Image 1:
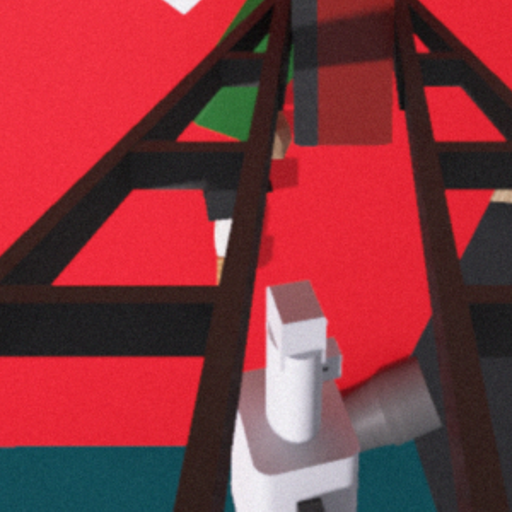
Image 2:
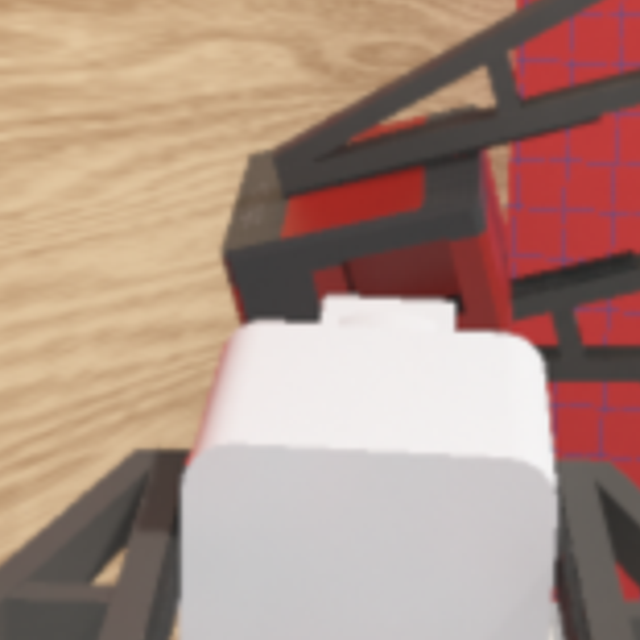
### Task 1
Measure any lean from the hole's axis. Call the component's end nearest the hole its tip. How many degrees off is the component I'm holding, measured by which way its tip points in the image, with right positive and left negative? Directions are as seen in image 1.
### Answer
2°
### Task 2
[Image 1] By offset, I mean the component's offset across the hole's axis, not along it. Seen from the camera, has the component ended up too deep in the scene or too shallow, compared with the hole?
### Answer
Too shallow
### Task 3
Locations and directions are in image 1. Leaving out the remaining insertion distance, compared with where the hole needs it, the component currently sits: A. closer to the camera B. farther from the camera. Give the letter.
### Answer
A
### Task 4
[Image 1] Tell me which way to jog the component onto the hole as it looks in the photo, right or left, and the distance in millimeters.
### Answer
Right, 8.0 millimeters
